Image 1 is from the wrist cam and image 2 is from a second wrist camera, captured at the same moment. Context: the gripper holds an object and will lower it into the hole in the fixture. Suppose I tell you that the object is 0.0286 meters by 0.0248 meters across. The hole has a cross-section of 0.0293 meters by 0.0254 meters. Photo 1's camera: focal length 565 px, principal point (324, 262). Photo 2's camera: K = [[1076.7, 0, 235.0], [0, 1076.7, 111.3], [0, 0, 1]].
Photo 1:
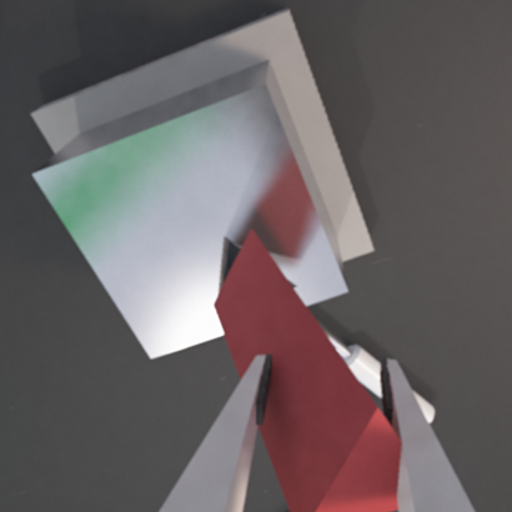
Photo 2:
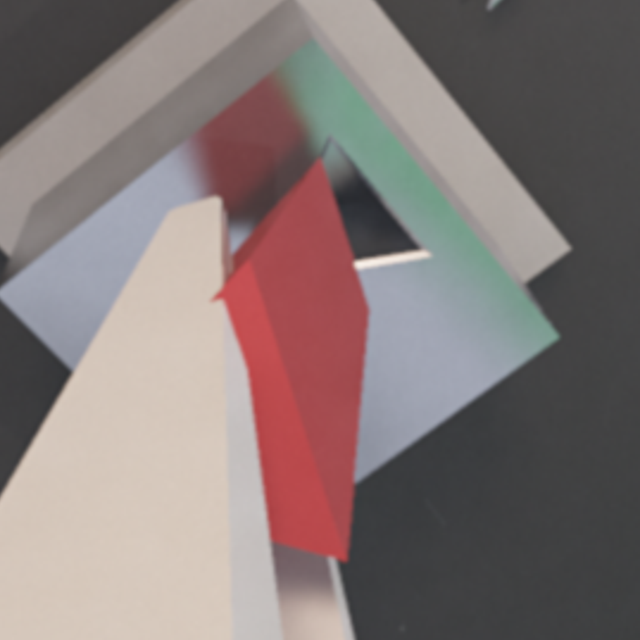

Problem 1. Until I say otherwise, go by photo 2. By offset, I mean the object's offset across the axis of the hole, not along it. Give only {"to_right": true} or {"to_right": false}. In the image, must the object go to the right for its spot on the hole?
{"to_right": true}
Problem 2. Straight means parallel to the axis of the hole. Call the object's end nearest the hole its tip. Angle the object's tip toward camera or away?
toward
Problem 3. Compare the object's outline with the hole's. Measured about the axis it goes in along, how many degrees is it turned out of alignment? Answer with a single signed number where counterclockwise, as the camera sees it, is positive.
-21 degrees
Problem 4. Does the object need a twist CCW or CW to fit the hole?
It needs a 21° twist CCW.
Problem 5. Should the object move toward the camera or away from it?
away
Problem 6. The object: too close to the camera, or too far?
Too close
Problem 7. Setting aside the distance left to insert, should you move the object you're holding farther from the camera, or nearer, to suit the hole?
Farther
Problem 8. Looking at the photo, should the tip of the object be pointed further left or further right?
It should be pointed further left.
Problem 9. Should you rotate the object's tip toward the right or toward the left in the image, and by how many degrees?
Toward the left, 6°
